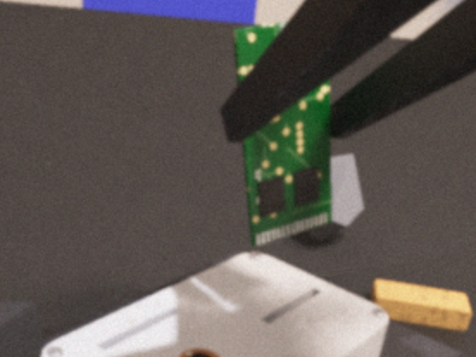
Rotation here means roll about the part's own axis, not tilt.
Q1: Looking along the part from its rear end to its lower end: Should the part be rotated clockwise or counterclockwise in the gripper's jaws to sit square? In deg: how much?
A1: Counterclockwise, 1 degree
